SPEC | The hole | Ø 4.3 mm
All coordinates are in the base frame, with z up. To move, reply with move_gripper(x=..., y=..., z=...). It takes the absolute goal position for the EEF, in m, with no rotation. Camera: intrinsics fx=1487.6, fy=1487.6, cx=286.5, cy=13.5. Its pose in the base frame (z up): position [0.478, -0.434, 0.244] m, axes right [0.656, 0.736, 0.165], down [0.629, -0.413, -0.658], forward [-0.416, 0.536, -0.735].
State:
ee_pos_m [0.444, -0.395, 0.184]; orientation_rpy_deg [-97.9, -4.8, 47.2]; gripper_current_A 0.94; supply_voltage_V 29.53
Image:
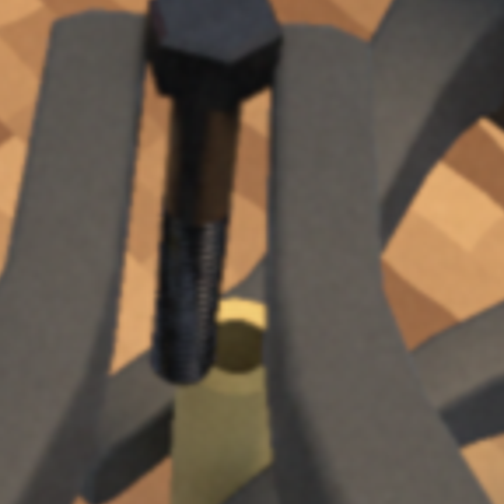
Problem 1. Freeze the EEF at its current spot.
move_gripper(x=0.444, y=-0.395, z=0.184)
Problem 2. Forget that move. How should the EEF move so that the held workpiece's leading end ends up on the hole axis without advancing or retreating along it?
move_gripper(x=0.445, y=-0.391, z=0.184)
